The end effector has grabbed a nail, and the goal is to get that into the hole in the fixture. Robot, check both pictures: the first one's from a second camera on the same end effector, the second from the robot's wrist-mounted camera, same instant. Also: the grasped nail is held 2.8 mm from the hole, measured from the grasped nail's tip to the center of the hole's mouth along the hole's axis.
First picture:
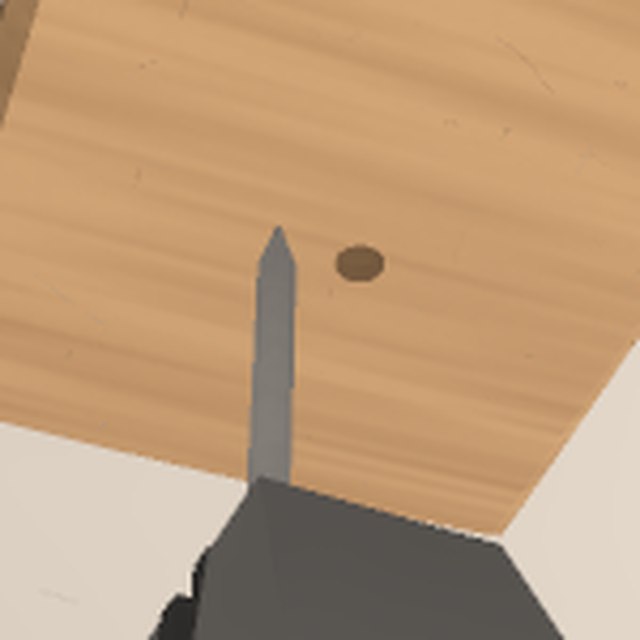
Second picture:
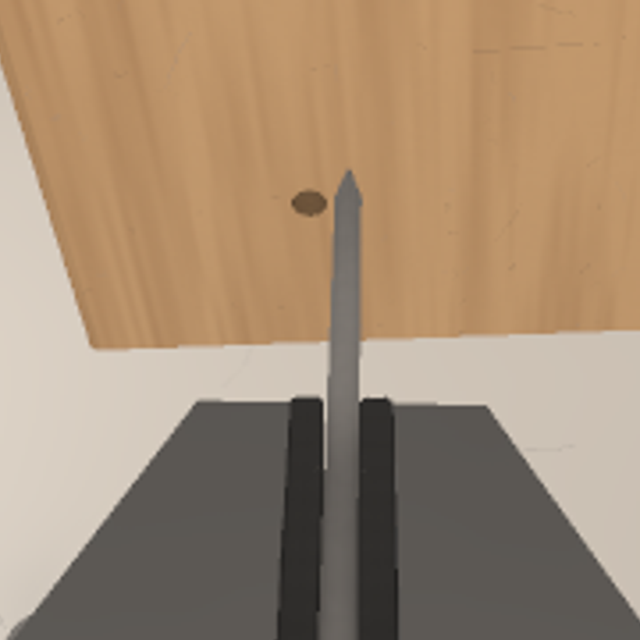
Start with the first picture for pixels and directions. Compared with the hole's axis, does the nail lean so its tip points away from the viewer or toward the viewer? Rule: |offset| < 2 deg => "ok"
ok

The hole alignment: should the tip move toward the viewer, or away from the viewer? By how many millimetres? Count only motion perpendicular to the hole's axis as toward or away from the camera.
away, 5.2 mm

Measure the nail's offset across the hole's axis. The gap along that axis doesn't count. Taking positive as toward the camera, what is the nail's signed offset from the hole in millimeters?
+5.2 mm

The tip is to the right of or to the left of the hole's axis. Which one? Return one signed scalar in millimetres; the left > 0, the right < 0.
4.2

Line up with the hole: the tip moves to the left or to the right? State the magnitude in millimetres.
right, 4.2 mm

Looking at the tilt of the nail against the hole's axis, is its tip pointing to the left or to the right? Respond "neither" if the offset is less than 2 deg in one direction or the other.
neither

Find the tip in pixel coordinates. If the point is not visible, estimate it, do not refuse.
(278, 227)

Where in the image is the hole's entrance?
(359, 264)

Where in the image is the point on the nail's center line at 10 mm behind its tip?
(272, 372)

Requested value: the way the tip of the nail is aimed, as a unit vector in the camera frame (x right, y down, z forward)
[0.01, -0.65, 0.76]

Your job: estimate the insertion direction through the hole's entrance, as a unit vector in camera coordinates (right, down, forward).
[0.01, -0.64, 0.76]

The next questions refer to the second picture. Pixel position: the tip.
(348, 170)

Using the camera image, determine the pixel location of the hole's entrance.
(309, 203)

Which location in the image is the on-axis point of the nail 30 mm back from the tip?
(339, 547)

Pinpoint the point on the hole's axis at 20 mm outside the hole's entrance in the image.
(298, 416)

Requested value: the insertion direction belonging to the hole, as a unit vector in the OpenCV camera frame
[0.01, -0.64, 0.76]

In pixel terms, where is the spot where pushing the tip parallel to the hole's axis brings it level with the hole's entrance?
(349, 145)

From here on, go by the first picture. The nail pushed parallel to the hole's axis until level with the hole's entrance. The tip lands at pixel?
(279, 191)
